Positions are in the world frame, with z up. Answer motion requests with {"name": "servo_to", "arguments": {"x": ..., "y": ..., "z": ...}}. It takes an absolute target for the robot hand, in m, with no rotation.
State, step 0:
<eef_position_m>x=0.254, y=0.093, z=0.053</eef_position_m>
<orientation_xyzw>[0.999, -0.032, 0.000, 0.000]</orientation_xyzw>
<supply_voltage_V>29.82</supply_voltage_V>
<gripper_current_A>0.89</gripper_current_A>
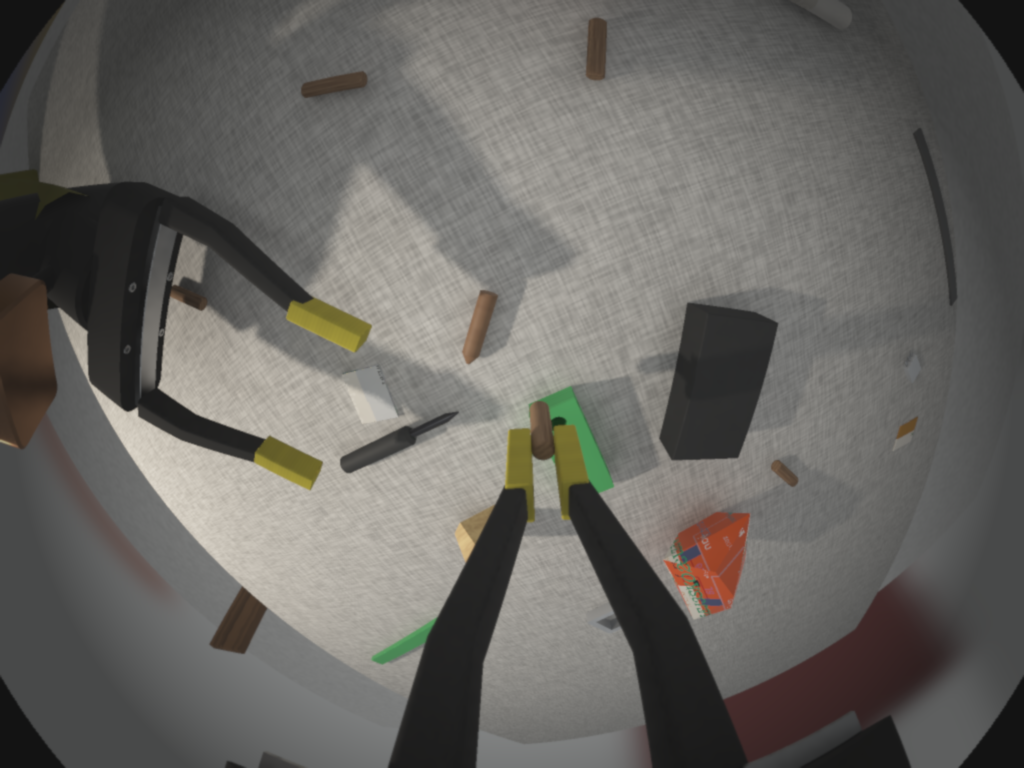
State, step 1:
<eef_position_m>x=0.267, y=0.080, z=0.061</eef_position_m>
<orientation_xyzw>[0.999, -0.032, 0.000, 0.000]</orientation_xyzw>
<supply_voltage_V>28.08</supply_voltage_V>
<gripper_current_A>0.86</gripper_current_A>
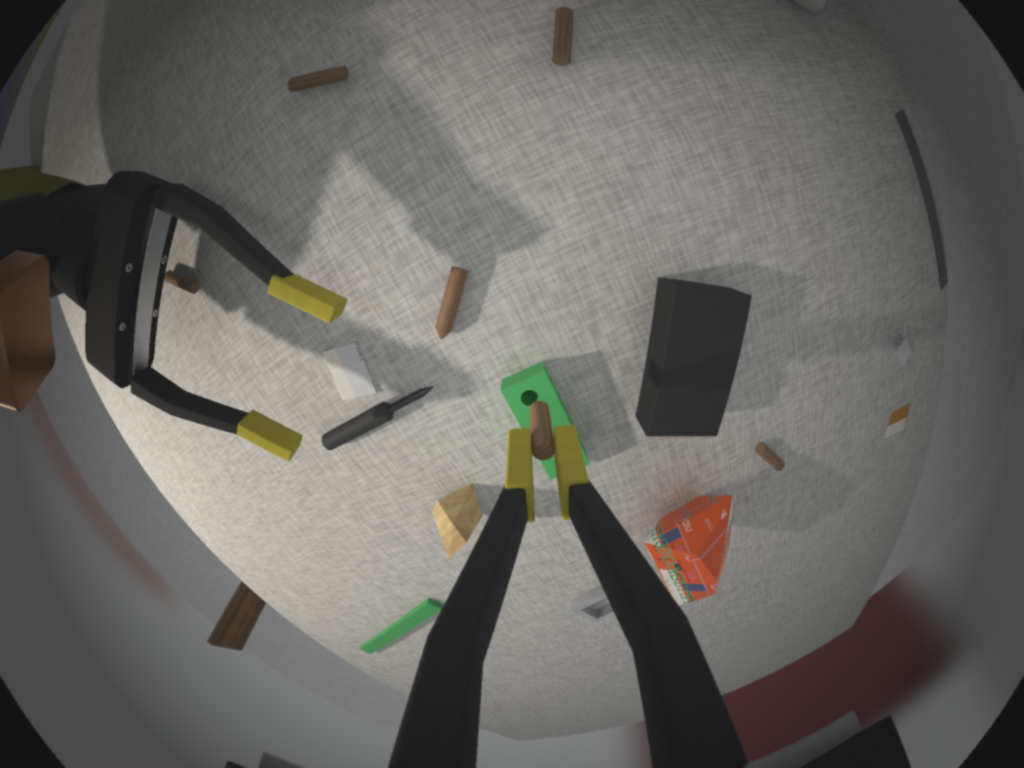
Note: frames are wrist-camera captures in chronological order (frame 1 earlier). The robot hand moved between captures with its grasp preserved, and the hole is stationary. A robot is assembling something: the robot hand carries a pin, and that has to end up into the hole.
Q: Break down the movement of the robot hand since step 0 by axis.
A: x=0.013, y=-0.013, z=0.008
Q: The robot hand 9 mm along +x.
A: {"name": "servo_to", "arguments": {"x": 0.276, "y": 0.080, "z": 0.061}}
